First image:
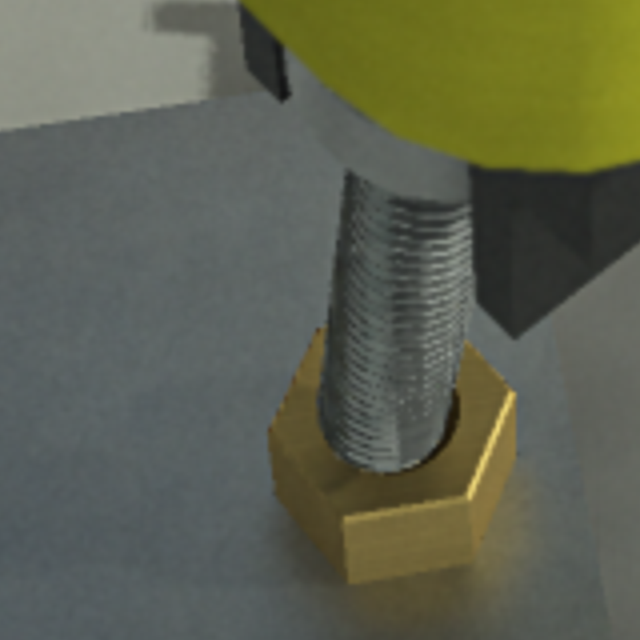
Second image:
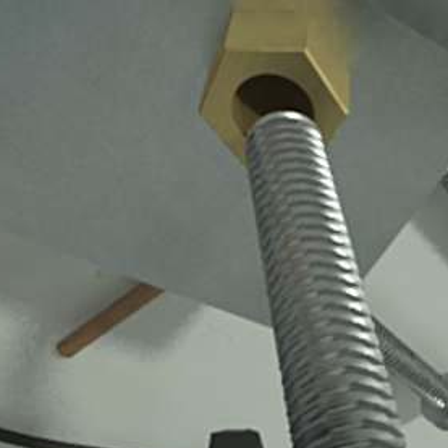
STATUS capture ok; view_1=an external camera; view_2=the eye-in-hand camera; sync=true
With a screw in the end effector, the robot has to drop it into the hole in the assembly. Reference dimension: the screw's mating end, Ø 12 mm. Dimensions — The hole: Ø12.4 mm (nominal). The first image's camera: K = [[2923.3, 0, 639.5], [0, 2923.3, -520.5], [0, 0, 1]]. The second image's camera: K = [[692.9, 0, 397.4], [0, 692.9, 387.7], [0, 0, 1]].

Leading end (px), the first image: (382, 410)
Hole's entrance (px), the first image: (391, 410)
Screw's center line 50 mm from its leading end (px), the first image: (426, 164)
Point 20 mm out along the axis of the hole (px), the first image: (381, 289)
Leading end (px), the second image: (284, 145)
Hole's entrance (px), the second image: (273, 113)
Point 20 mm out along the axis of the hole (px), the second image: (260, 197)
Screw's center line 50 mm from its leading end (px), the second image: (342, 418)
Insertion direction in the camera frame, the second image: [-0.03, -0.80, 0.61]
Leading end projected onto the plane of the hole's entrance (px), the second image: (286, 126)
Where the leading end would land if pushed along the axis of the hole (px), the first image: (384, 438)
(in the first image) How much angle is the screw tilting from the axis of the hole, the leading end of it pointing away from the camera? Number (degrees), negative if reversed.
9.8
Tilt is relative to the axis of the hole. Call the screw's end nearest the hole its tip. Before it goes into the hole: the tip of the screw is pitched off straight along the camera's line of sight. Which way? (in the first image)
Away from the lens
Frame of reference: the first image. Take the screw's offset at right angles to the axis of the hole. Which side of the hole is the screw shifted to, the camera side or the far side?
The camera side, 2.7 mm.
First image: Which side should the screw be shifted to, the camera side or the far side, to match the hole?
The far side, 2.7 mm.
